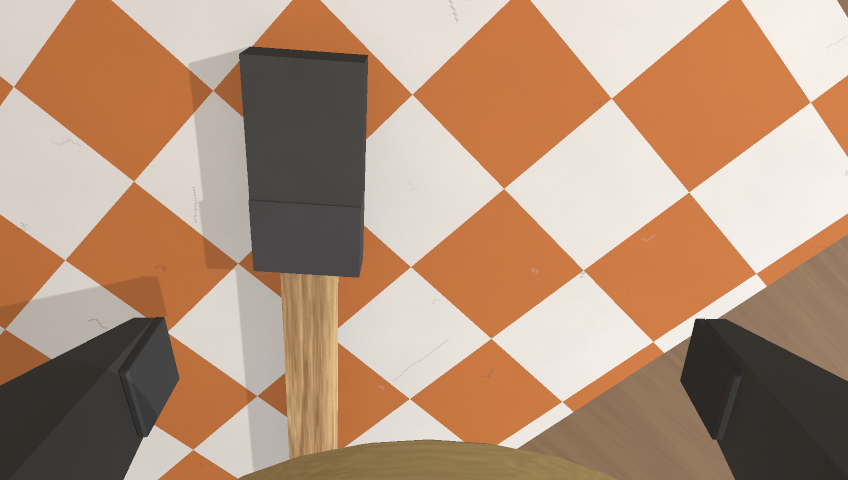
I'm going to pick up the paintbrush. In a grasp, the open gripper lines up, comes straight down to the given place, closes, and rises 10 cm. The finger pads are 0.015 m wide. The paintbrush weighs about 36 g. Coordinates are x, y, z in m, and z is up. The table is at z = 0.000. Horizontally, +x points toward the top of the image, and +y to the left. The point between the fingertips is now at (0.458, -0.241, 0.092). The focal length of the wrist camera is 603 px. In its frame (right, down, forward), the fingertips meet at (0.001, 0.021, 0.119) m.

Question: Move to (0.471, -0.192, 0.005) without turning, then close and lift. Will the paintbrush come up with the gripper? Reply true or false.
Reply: true
